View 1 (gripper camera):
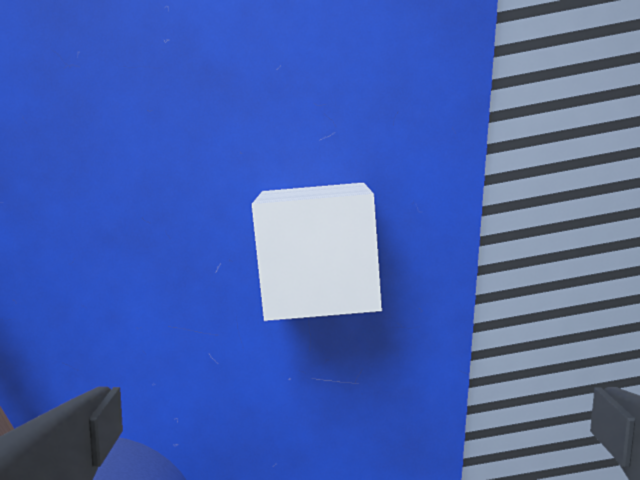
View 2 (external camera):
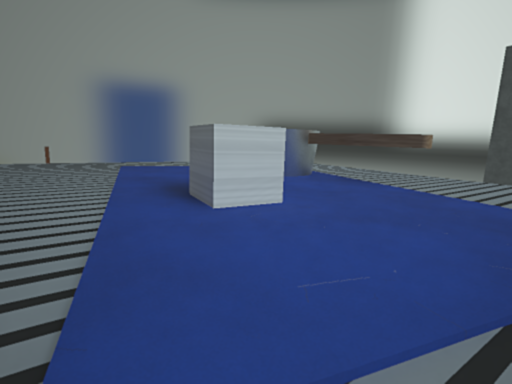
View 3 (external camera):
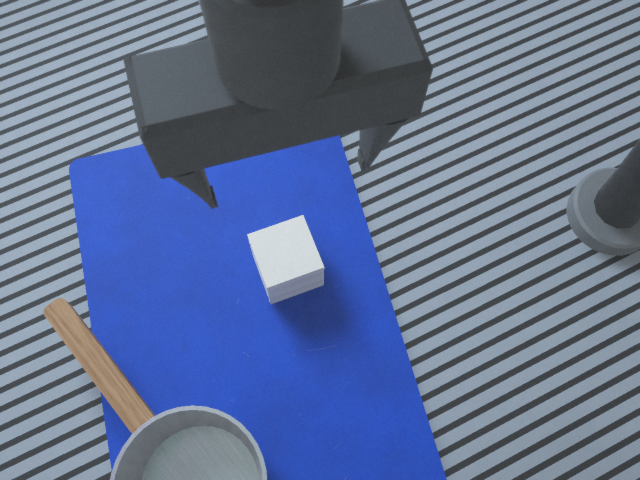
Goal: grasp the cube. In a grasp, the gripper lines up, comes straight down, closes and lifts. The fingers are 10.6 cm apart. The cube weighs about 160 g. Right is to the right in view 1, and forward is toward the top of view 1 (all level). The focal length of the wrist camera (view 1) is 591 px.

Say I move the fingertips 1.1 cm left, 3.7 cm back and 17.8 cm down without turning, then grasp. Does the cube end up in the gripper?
No.

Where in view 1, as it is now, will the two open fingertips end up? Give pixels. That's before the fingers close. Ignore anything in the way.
[213, 316] and [412, 317]

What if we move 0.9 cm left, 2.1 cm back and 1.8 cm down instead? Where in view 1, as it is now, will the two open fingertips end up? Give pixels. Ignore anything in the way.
[115, 450] and [520, 450]

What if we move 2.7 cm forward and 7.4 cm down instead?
[186, 233] and [498, 235]
